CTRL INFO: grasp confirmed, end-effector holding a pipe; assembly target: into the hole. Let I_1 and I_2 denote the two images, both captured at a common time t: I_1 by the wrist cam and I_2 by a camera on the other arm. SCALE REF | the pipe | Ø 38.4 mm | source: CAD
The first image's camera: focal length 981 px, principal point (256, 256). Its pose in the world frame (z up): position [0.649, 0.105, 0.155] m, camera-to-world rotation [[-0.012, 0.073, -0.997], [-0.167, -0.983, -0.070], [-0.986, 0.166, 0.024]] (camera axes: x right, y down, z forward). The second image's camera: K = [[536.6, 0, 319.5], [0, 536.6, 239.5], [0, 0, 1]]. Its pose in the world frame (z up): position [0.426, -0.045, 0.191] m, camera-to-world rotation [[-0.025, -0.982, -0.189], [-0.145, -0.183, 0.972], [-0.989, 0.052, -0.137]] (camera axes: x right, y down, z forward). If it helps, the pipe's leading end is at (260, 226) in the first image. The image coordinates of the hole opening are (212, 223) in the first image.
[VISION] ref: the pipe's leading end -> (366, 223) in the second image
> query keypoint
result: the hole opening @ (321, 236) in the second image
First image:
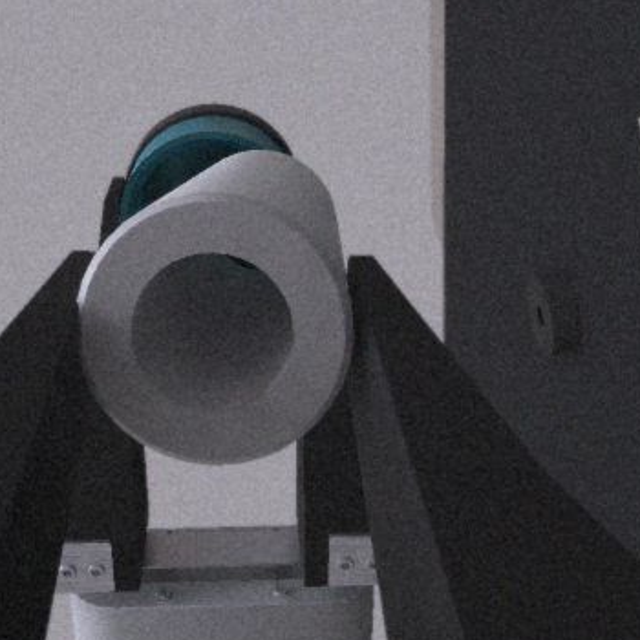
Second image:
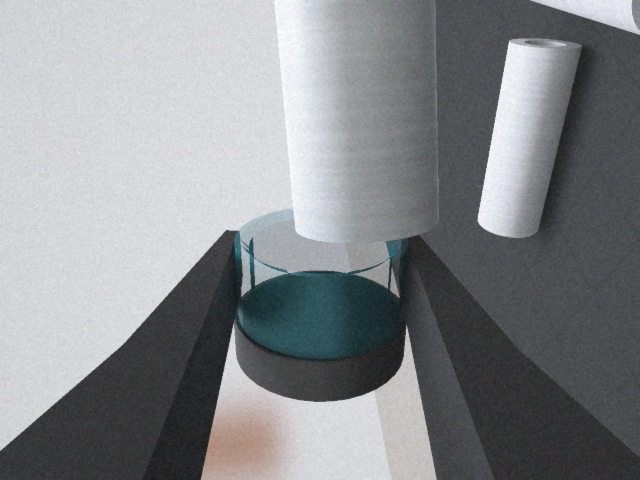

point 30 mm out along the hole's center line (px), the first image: (210, 258)
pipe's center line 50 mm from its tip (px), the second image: (355, 25)
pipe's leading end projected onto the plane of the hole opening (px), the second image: (365, 237)
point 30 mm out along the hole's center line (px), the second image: (322, 127)
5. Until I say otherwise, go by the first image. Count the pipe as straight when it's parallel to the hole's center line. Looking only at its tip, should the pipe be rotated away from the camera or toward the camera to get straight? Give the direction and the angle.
Toward the camera, 8°
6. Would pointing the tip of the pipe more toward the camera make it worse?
No
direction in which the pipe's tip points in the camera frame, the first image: [0.06, -0.16, 0.99]
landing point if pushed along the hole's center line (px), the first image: (259, 222)
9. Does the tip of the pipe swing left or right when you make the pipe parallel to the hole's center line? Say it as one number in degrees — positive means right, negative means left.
-5
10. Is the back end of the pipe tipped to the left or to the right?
left
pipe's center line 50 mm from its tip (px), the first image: (245, 258)
